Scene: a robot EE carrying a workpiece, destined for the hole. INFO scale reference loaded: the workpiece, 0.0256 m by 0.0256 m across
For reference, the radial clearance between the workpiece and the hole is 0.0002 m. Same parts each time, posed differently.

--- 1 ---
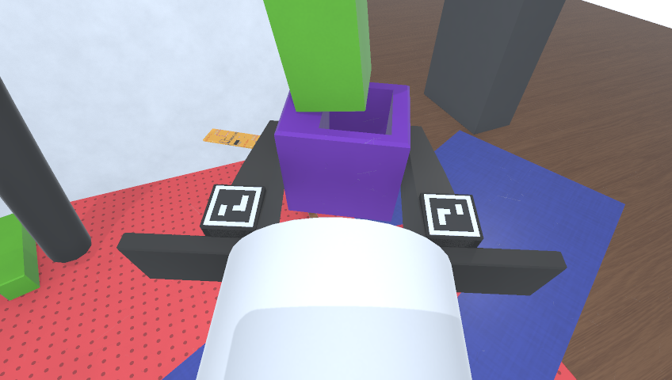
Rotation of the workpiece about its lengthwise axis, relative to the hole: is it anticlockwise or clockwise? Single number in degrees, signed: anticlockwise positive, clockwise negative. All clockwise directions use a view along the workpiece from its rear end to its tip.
-1.3

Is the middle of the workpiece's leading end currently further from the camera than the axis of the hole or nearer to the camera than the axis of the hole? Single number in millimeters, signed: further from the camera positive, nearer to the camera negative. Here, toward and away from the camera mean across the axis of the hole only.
6.6
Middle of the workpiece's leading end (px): (335, 92)

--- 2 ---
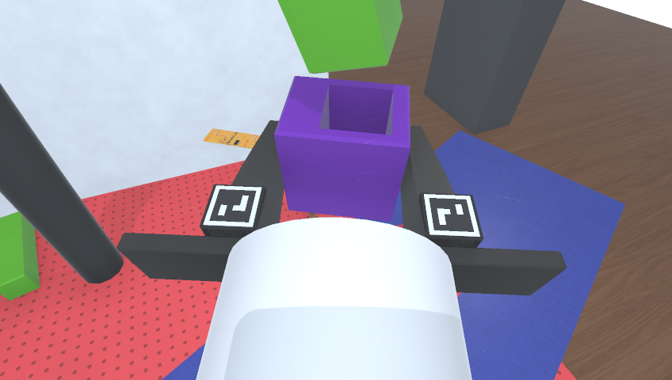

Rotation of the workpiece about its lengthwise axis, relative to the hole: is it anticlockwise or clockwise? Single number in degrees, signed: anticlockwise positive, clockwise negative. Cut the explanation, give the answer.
-9.5

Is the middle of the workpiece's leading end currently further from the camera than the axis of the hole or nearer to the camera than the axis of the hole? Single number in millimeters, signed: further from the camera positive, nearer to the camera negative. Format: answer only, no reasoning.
1.1
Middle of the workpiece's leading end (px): (357, 48)

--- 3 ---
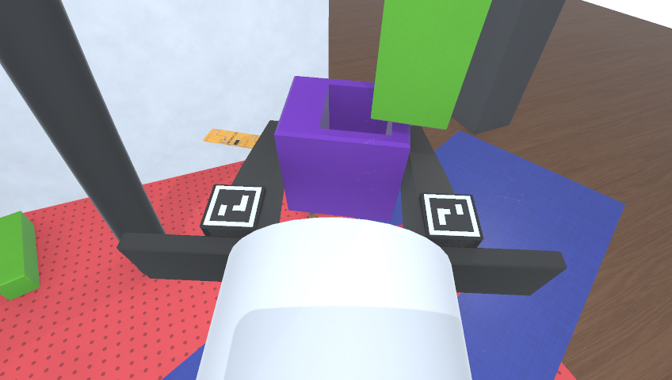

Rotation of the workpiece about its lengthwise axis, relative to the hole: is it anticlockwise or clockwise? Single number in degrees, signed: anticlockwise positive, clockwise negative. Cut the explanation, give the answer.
-4.8
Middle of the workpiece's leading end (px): (410, 103)

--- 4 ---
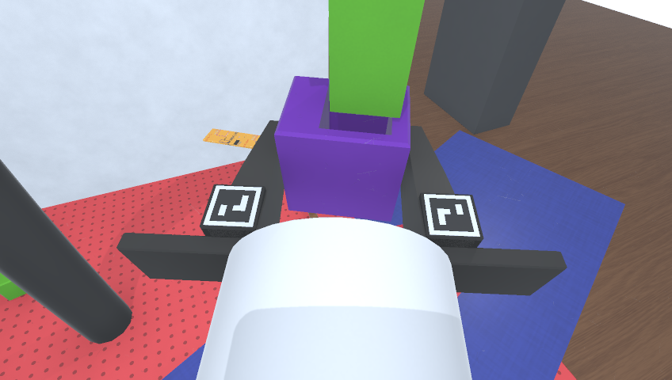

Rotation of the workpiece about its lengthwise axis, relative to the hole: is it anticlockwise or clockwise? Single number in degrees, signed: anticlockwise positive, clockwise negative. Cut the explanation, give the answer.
-0.1

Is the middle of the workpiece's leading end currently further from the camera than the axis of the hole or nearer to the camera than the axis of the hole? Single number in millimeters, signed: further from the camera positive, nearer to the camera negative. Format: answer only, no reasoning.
6.6
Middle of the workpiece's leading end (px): (366, 95)

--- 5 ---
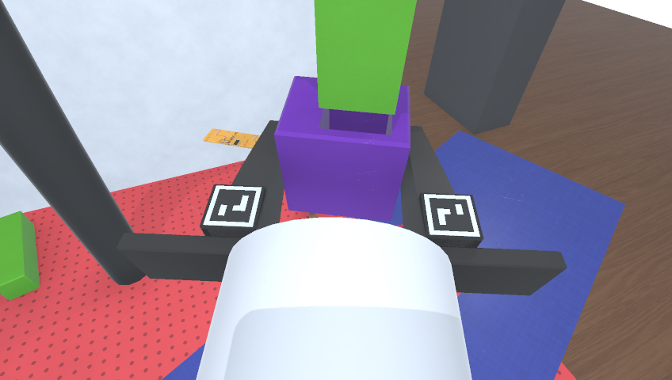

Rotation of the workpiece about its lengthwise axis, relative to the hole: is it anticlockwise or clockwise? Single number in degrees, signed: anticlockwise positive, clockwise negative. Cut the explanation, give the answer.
0.0

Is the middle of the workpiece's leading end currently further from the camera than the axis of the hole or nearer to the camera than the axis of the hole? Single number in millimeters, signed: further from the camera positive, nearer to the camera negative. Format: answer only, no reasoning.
0.0
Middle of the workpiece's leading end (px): (359, 90)

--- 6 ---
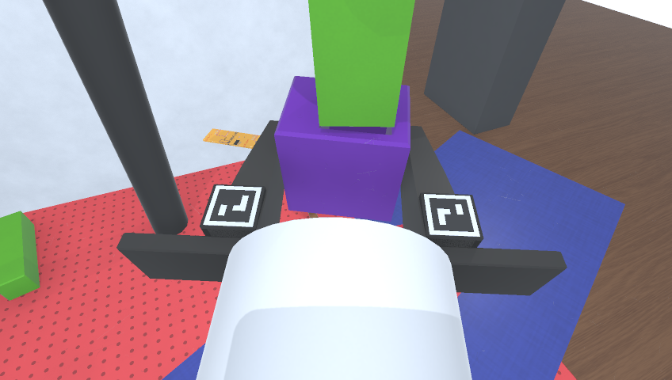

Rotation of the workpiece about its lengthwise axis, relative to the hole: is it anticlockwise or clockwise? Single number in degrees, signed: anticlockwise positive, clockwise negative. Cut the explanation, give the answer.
4.9

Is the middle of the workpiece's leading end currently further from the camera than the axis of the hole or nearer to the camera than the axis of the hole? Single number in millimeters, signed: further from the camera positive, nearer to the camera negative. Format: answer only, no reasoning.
-2.0
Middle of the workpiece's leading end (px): (356, 104)

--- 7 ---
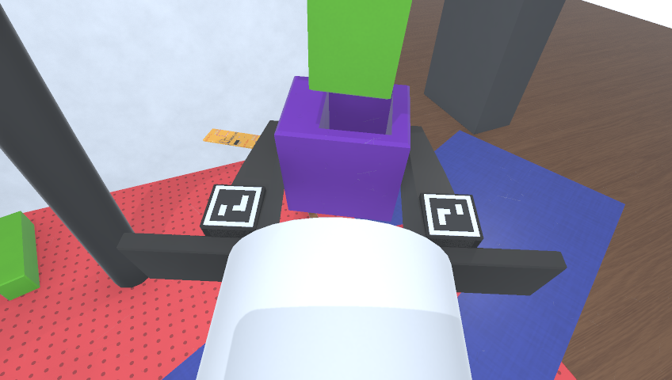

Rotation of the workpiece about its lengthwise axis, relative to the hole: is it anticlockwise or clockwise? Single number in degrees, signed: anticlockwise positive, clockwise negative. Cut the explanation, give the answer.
0.0

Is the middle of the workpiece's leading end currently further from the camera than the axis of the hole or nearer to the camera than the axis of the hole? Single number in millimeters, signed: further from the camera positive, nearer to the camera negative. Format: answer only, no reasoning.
-2.1
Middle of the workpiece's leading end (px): (353, 73)

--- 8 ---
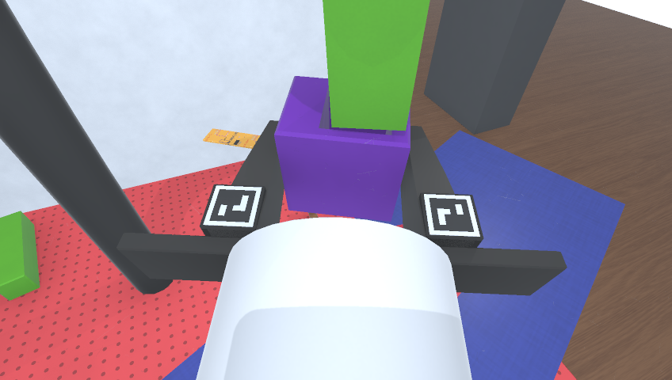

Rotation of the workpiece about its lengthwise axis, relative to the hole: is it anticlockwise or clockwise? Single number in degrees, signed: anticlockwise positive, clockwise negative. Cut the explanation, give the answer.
1.2

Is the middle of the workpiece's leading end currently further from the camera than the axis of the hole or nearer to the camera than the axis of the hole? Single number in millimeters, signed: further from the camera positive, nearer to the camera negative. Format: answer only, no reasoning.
-1.2
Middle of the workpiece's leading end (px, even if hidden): (369, 106)
